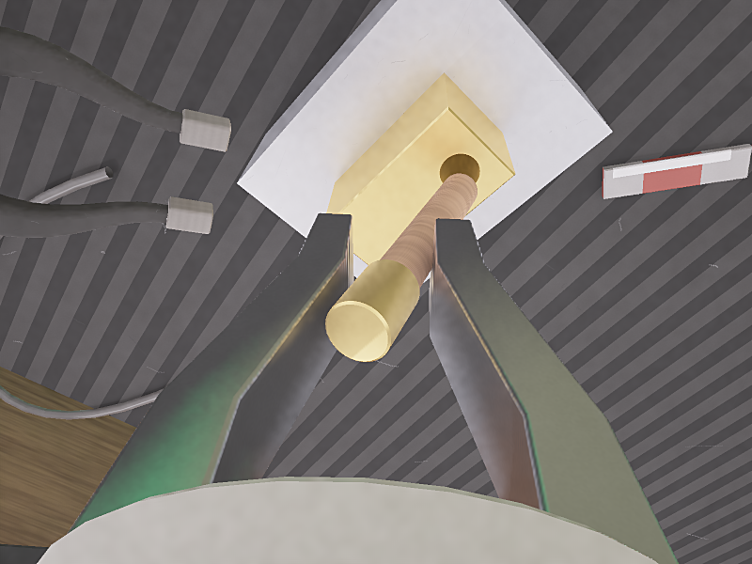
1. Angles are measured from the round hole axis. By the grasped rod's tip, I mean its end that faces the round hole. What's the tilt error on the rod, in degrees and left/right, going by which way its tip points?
15.2° right

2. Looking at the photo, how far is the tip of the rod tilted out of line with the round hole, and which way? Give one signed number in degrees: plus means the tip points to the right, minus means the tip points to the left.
15.2°

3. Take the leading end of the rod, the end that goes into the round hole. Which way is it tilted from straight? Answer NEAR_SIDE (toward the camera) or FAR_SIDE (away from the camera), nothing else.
FAR_SIDE
